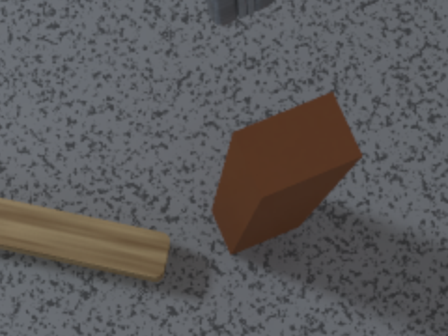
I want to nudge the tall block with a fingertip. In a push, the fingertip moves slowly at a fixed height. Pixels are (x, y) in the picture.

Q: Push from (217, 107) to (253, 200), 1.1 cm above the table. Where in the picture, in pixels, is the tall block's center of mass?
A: (272, 188)

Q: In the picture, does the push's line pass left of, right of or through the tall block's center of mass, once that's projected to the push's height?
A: Through it

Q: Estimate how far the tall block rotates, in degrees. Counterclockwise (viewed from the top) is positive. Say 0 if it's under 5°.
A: 0
